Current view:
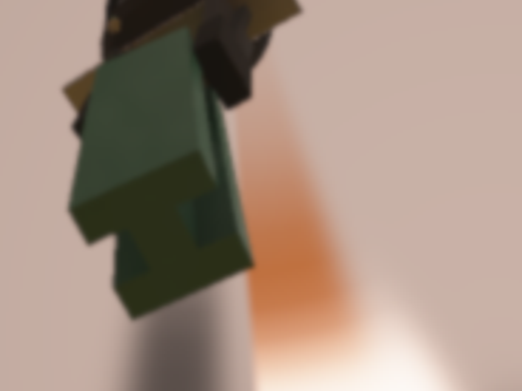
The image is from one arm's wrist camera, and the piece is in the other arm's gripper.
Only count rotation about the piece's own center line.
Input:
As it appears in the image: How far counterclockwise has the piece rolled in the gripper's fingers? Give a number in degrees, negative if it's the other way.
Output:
-8
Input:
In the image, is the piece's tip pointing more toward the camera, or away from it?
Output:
Toward
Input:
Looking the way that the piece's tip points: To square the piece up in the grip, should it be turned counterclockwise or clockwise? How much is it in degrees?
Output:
8° clockwise
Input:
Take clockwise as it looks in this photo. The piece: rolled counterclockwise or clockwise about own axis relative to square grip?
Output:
Clockwise
